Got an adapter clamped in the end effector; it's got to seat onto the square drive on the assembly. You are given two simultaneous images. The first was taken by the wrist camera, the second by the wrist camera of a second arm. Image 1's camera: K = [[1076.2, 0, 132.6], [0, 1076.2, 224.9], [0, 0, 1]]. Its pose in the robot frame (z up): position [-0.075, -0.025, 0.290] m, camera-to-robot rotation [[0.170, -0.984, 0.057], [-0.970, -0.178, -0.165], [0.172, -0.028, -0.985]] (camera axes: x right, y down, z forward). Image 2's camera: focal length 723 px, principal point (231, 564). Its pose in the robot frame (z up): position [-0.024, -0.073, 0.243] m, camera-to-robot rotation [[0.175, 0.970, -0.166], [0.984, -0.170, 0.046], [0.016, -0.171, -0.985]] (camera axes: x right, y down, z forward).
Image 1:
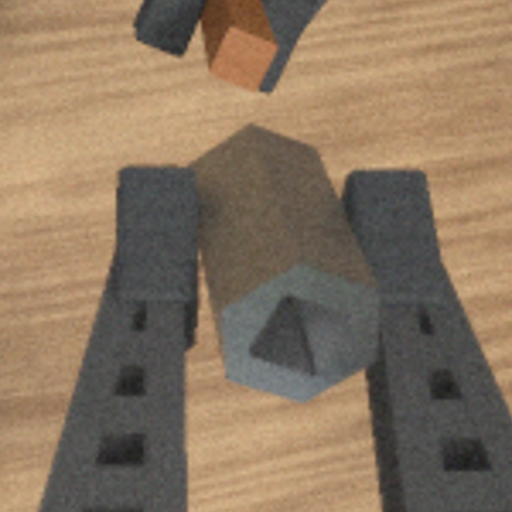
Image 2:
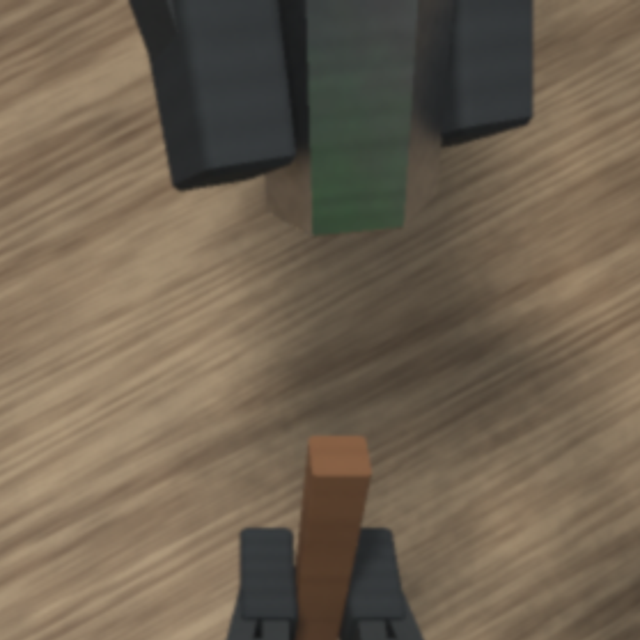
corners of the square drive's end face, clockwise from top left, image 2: (308, 436), (365, 436), (372, 475), (312, 475)
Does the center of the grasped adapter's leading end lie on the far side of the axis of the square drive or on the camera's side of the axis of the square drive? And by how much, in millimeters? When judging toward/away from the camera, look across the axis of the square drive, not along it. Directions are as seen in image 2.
4.8 mm to the far side
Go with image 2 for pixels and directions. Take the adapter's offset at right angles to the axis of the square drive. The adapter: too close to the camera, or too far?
Too far
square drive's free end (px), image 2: (339, 455)
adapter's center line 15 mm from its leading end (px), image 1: (280, 272)
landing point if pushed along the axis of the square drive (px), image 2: (323, 425)
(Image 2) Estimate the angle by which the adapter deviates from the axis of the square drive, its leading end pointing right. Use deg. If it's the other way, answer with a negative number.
7
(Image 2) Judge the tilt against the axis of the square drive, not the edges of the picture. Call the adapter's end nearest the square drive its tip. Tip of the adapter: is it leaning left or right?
Right.
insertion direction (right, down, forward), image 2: [0.00, 0.64, 0.77]
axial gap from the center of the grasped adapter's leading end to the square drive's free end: 24.3 mm
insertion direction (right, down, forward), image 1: [0.01, -0.45, 0.89]
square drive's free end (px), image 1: (243, 59)
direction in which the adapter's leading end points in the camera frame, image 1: [-0.07, -0.54, 0.84]
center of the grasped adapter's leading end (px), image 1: (253, 186)
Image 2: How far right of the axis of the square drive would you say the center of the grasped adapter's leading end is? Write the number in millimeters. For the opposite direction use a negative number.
-2.2
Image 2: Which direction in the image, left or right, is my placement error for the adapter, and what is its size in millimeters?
Left, 2.2 mm
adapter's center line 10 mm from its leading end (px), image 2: (352, 70)
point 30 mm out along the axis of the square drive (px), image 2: (384, 158)
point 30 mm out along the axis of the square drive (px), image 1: (269, 161)
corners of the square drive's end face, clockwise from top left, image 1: (230, 25), (279, 46), (255, 93), (207, 73)
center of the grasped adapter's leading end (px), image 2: (350, 205)
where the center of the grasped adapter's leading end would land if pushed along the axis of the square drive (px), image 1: (234, 101)
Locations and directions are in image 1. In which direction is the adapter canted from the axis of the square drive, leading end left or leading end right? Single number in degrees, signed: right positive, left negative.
-3
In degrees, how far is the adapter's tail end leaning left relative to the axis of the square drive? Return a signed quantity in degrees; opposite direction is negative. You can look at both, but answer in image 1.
-3
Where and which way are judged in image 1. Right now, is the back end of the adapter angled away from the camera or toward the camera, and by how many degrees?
Away from the camera, 7 degrees
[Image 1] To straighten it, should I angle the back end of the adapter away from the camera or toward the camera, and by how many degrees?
Toward the camera, 7 degrees
